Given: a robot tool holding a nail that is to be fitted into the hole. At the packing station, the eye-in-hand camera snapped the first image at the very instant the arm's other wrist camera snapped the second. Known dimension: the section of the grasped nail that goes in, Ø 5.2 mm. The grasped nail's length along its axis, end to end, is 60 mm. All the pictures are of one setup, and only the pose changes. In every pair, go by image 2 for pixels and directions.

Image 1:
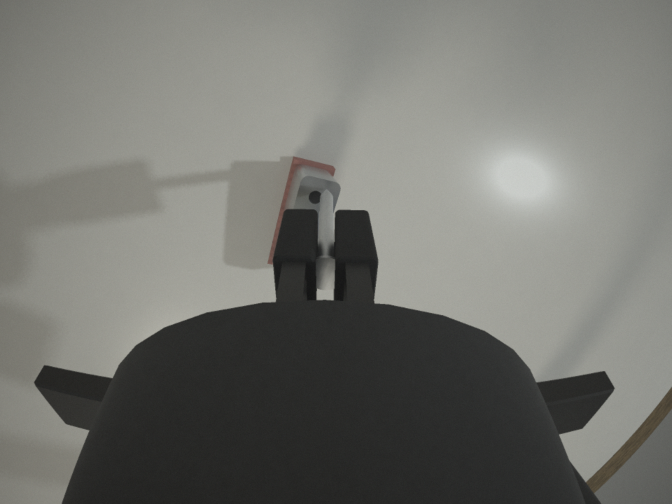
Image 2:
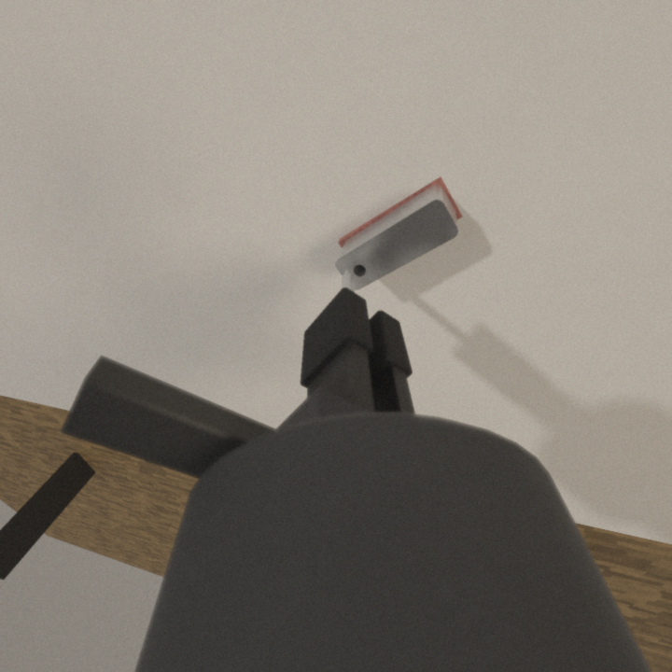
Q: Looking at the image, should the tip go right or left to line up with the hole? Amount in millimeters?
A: right, 5.5 mm
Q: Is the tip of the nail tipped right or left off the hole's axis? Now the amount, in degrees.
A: left, 12.8 deg

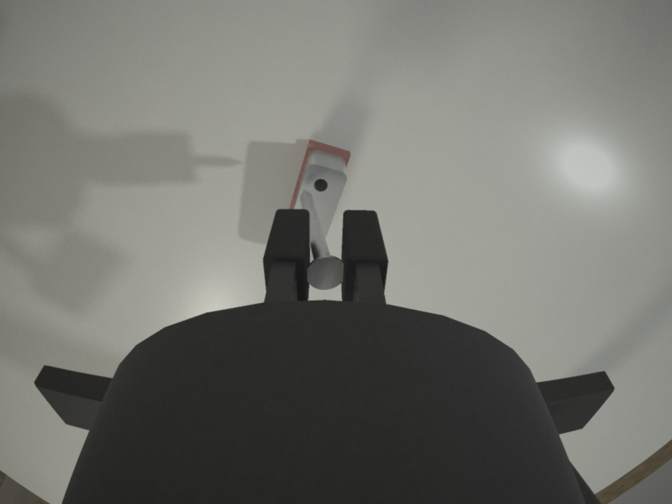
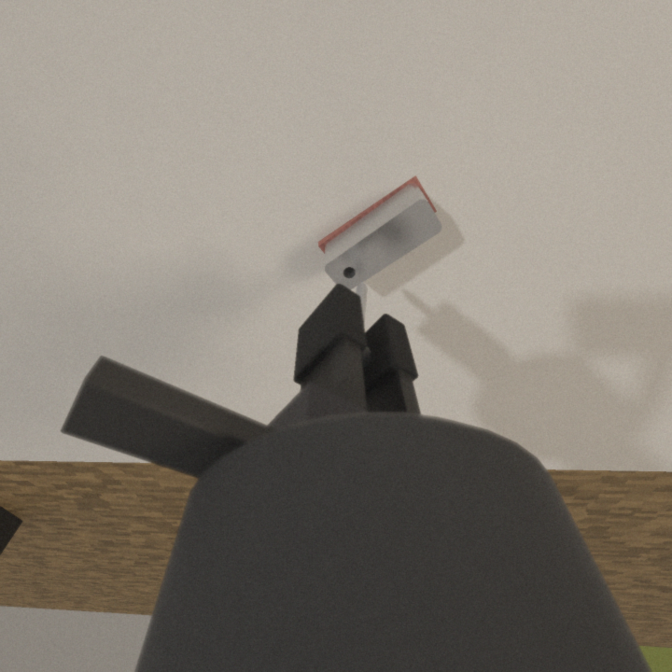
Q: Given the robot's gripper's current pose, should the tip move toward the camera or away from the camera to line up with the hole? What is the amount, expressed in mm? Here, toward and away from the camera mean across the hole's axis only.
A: toward, 4.1 mm
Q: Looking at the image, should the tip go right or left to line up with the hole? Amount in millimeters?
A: left, 5.6 mm
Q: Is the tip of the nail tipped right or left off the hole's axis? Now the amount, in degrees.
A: right, 6.5 deg
